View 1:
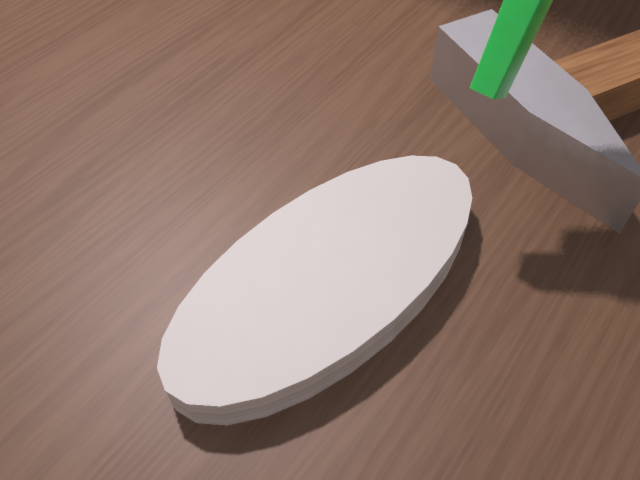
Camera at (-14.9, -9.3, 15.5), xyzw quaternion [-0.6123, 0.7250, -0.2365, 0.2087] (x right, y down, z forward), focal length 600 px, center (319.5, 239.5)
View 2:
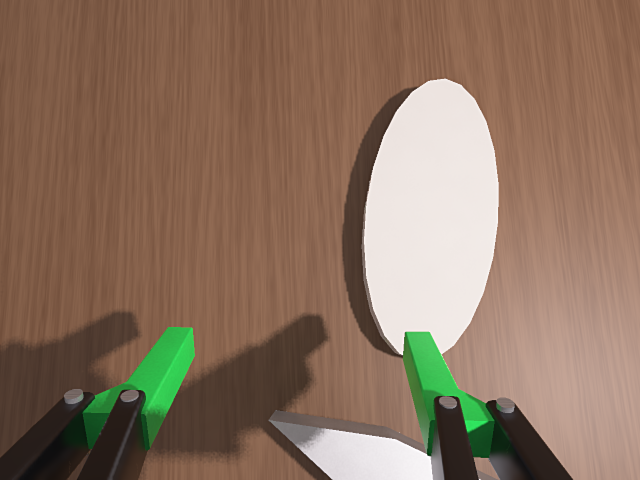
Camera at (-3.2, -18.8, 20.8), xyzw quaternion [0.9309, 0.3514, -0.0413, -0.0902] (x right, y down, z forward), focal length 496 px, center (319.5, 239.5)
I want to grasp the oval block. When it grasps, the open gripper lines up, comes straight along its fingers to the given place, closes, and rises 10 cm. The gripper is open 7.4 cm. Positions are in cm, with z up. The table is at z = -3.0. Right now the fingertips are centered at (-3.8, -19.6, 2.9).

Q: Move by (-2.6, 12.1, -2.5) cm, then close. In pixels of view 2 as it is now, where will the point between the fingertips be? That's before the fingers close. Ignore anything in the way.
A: (439, 94)

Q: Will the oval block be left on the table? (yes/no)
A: yes
